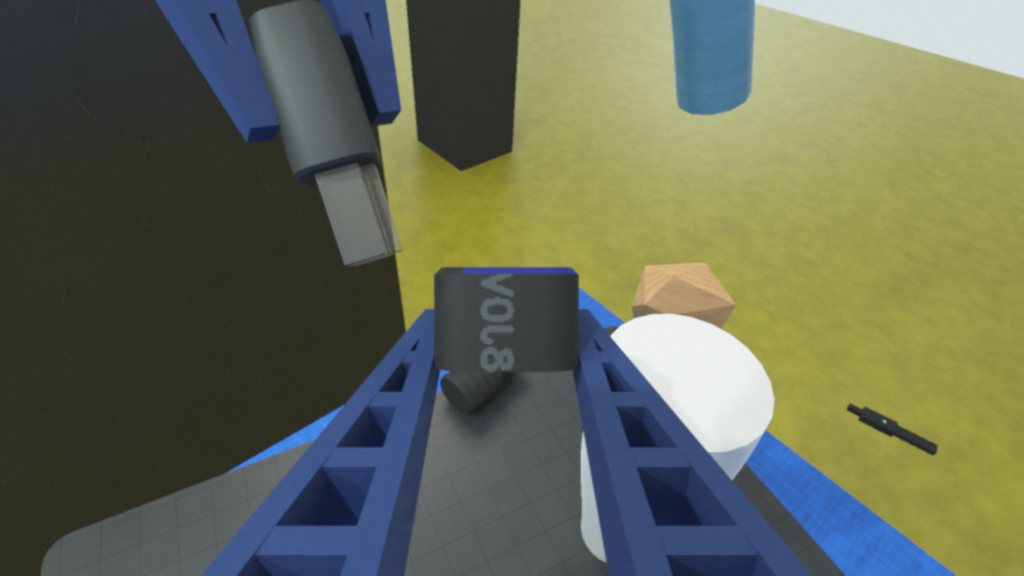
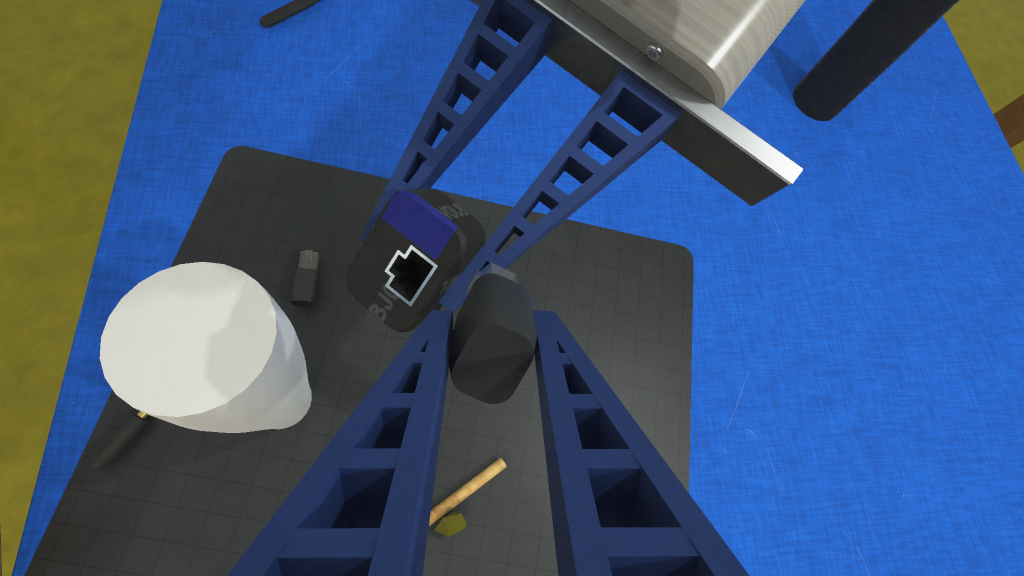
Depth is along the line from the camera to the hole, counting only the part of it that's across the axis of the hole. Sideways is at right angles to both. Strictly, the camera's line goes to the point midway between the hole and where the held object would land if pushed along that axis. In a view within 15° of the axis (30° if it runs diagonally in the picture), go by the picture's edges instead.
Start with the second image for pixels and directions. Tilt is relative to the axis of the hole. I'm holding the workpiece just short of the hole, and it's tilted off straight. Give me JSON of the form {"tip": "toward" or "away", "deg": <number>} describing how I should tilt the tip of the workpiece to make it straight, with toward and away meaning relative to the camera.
{"tip": "toward", "deg": 11}

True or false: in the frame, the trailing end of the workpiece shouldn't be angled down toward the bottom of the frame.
True

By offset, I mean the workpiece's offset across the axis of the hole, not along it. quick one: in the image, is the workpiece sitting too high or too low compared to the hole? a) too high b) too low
b

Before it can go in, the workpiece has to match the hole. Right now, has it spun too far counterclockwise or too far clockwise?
counterclockwise

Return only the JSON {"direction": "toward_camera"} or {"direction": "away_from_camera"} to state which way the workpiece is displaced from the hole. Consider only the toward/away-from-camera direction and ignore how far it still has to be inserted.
{"direction": "toward_camera"}
